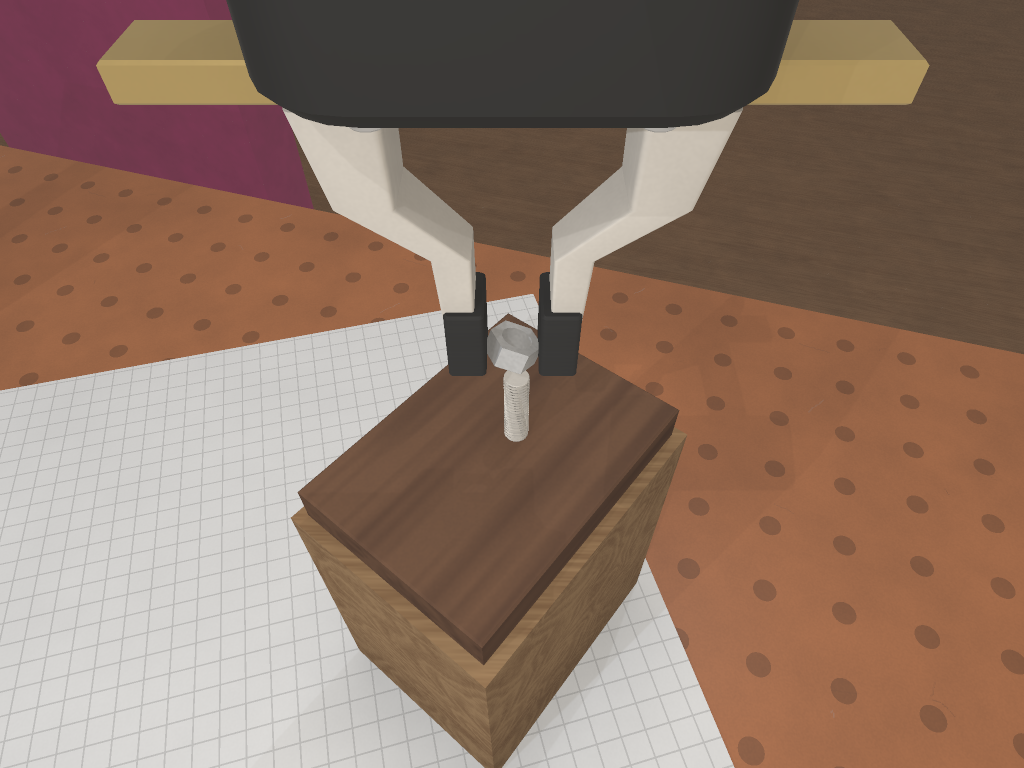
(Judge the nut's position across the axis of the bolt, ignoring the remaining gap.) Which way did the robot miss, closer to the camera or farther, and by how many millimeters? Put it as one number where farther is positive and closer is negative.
-4.4 mm

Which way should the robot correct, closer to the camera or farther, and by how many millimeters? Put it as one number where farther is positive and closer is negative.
+4.4 mm

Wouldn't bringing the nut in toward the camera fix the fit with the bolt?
No

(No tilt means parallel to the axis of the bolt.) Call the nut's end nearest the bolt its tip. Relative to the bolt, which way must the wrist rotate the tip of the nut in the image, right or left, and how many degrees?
Right, 19 degrees

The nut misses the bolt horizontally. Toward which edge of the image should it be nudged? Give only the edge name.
right

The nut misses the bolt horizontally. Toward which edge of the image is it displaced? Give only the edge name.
left

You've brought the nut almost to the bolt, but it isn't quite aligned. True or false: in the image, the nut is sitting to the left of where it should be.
True

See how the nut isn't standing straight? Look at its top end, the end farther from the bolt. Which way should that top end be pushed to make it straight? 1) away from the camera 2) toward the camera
2

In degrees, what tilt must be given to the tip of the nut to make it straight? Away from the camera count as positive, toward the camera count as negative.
+9°

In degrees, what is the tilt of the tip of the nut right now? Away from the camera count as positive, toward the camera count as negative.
-9°
